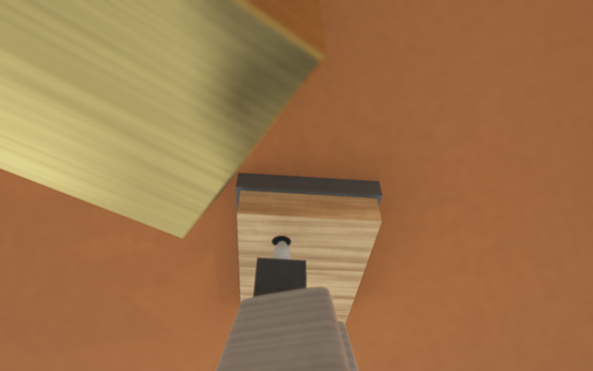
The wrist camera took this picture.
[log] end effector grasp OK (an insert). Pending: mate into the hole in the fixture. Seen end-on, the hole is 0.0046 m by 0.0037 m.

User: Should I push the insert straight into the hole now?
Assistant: Yes. It's lined up and straight, so push it straight in.
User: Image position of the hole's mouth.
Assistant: (281, 241)
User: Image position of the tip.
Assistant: (282, 243)
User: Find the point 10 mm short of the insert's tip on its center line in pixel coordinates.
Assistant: (280, 278)
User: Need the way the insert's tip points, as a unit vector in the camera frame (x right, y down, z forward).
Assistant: [0.01, -0.69, 0.73]
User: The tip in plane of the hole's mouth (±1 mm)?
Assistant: yes
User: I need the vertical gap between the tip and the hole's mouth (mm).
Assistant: 0.7 mm
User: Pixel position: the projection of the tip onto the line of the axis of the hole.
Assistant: (281, 243)
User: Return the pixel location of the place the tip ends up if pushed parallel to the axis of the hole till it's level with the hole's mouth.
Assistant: (282, 241)
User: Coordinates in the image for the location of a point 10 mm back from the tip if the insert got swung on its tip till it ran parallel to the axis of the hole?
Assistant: (280, 278)
